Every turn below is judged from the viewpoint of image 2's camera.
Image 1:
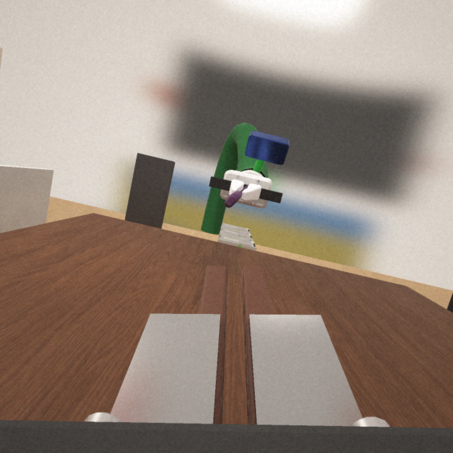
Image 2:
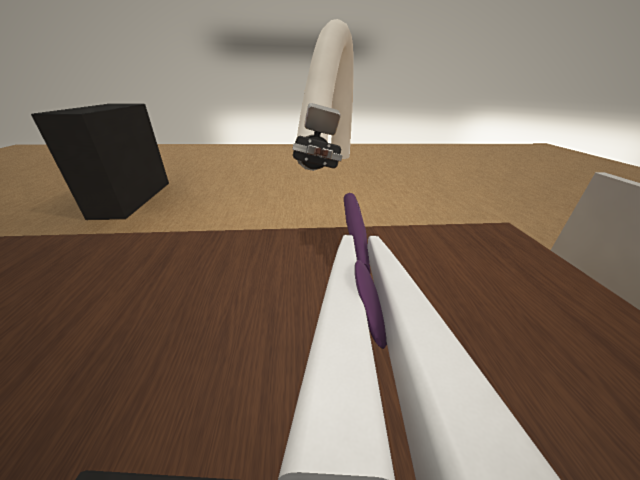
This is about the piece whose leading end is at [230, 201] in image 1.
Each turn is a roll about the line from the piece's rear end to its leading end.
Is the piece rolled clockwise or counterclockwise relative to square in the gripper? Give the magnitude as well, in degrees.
Counterclockwise, 27 degrees
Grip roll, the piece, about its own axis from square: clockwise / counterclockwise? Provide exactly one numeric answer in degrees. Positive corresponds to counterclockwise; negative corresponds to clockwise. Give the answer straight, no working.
+27
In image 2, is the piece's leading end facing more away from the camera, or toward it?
Away
